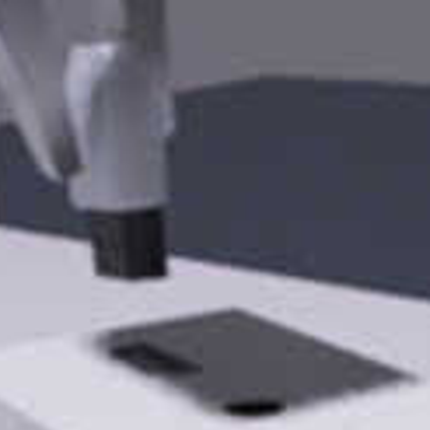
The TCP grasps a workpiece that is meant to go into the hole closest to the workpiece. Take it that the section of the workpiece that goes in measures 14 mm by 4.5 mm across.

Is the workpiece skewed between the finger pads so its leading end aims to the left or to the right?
Left
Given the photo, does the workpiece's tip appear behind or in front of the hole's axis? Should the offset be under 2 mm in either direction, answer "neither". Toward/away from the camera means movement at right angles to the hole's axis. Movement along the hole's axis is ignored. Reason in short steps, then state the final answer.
Leading end at (127, 277), hole at (150, 360)
Gap along the axis ≈ 9.5 mm
Pushed straight in, it lands at (132, 351)
Its miss has a component of 9.7 px away from the viewer
Scale that way ≈ 2.12 px/mm
Offset = 9.7 / 2.12 = 4.6 mm
Answer: Behind
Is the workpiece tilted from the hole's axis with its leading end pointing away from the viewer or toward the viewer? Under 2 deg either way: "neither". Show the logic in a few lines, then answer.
If it were straight, the workpiece would be seen about 77° from end-on
It's seen about 83° from end-on
Its upper end leans 83 - 77 = 6° away from the viewer, so its leading end points toward the viewer
Answer: Toward
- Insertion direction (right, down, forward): [0.08, 0.97, 0.24]
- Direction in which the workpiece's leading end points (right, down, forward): [0.12, 0.98, 0.15]
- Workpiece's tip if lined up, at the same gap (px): (145, 284)
